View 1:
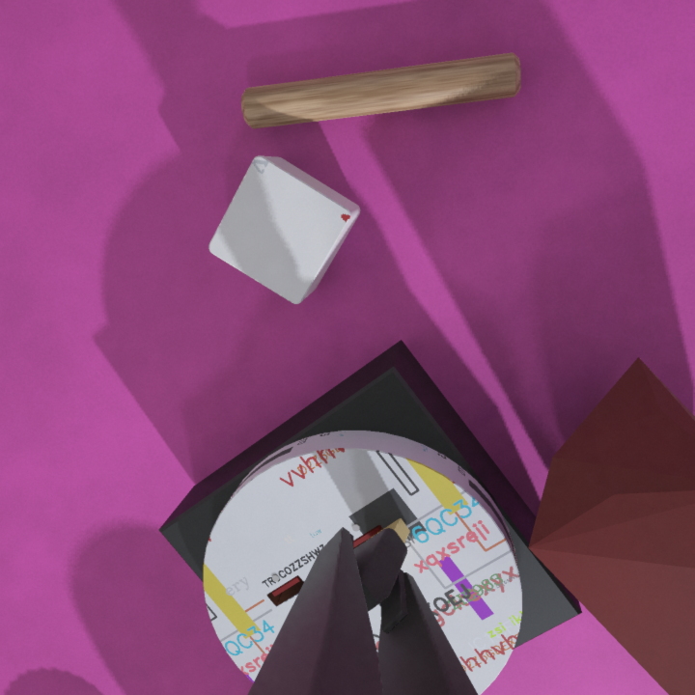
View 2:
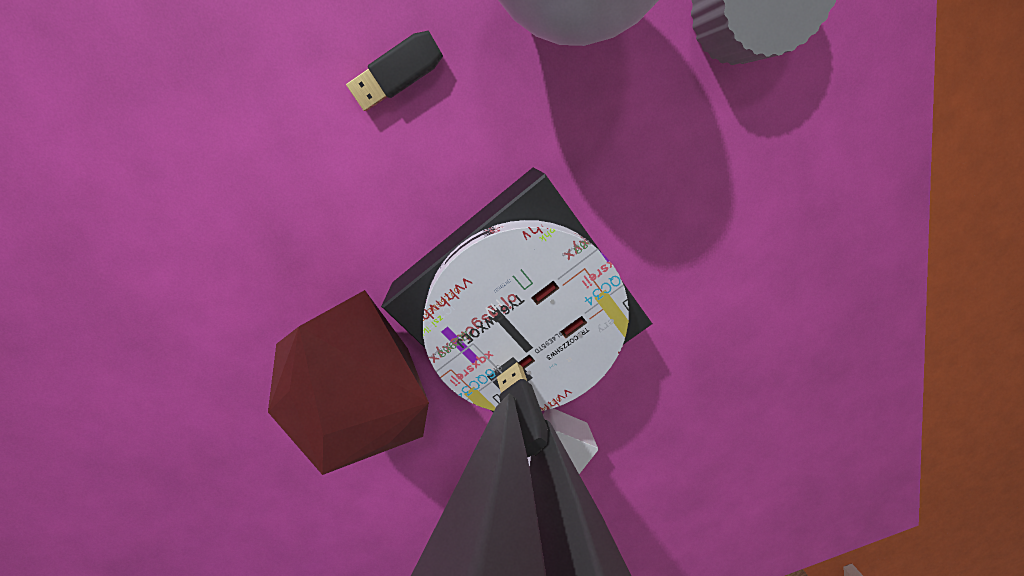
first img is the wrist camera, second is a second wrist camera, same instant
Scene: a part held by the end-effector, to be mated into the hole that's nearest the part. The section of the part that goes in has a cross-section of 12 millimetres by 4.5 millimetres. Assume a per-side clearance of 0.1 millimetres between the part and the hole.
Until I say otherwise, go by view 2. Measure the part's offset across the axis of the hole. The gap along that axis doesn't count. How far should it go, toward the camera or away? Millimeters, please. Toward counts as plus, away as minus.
+1.6 mm

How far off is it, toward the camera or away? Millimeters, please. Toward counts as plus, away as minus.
-1.6 mm

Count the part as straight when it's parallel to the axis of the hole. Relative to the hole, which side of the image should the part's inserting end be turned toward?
Right

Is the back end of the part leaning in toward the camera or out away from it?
away

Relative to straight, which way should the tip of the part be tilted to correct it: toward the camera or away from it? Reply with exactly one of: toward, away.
away

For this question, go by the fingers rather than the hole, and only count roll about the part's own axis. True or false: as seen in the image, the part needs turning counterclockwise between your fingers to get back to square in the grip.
True

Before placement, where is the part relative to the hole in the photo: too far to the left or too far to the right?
It's too far to the left.

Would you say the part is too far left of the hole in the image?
Yes
